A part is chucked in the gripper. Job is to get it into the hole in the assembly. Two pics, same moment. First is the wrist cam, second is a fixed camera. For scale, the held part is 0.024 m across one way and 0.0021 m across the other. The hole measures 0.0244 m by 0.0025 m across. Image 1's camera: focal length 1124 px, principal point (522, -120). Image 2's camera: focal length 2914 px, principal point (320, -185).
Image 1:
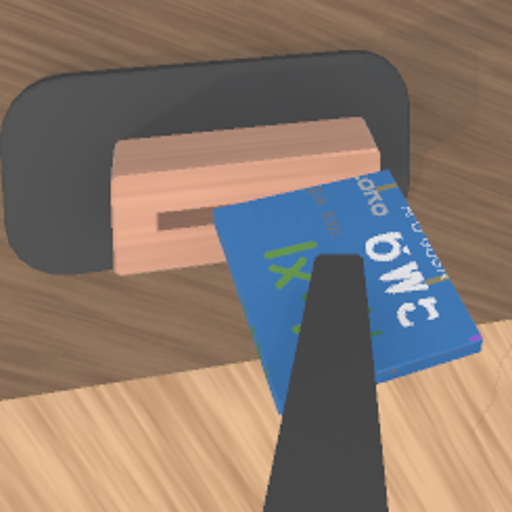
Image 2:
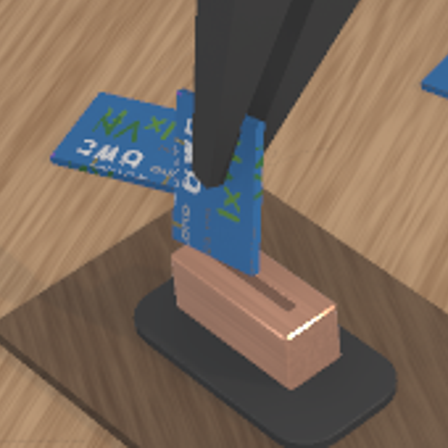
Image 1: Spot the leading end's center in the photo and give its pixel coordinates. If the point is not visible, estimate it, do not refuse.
(303, 193)

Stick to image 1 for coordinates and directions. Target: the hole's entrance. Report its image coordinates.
(251, 211)

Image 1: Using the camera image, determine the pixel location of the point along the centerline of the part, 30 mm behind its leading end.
(379, 362)

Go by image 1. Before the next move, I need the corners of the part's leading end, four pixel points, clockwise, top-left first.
(212, 208), (388, 168), (387, 180), (212, 220)

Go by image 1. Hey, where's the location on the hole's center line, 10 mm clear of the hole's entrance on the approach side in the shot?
(257, 243)

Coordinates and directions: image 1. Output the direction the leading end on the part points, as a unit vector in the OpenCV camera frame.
[-0.44, -0.42, 0.80]

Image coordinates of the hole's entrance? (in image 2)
(252, 278)

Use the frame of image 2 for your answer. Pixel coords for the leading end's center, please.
(215, 256)

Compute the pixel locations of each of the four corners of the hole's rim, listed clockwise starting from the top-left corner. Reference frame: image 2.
(207, 253), (217, 247), (297, 304), (287, 311)

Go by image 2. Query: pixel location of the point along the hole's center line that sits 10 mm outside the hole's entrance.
(247, 241)

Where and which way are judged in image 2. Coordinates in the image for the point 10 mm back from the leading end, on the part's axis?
(216, 209)

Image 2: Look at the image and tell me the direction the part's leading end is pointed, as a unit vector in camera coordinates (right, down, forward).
[-0.04, 0.97, 0.25]

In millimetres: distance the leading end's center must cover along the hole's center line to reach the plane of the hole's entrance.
4.4 mm

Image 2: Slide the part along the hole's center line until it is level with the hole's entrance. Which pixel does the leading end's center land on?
(217, 272)

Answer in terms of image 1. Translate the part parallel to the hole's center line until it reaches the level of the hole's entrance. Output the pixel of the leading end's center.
(299, 181)

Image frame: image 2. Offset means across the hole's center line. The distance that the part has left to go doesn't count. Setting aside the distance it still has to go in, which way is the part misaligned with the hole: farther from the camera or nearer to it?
Farther

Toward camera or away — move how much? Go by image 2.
3.2 mm toward the camera.

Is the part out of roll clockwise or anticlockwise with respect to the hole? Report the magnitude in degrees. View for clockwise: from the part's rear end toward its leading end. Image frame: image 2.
anticlockwise, 1°

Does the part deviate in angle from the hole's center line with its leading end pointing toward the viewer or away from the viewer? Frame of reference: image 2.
toward

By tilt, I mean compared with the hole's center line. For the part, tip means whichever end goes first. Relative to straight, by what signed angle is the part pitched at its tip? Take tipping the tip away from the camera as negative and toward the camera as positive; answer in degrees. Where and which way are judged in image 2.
+18°

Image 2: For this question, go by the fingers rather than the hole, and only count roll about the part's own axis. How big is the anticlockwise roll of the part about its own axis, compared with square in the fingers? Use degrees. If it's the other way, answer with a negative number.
0

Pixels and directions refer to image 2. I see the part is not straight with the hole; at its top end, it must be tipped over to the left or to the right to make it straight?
It must be tipped to the left.
